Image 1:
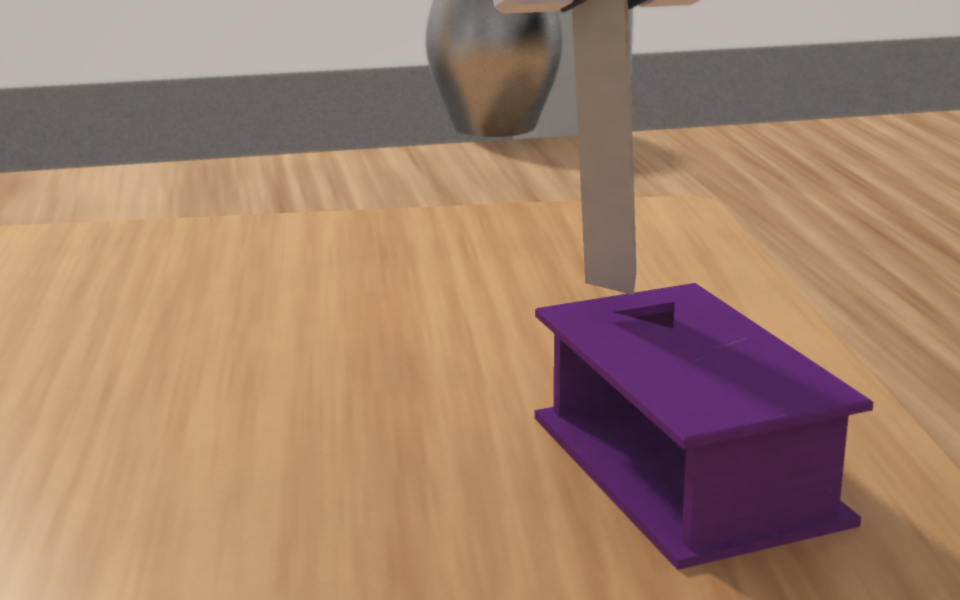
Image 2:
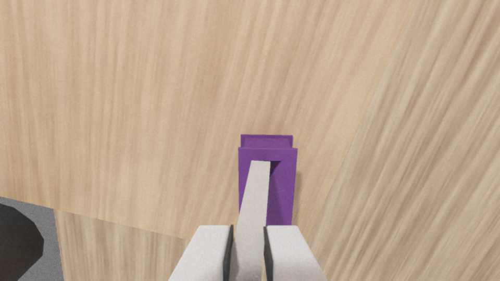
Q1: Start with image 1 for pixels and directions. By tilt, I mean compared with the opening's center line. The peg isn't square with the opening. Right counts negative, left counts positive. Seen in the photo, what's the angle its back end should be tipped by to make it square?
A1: -3°

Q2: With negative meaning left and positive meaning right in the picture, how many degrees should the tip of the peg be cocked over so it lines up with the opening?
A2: -3°

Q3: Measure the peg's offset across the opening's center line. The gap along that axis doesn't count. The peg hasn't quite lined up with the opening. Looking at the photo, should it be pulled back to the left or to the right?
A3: It should be pulled back to the right.

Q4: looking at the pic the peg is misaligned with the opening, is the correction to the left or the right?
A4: to the right

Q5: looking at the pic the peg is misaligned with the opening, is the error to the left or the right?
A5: to the left

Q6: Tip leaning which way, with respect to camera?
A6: Away from the camera.

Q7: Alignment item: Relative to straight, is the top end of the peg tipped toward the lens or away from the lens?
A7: The top end is tipped 3° toward the lens.

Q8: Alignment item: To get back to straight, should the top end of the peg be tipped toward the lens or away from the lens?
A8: The top end should be tipped 3° away from the lens.
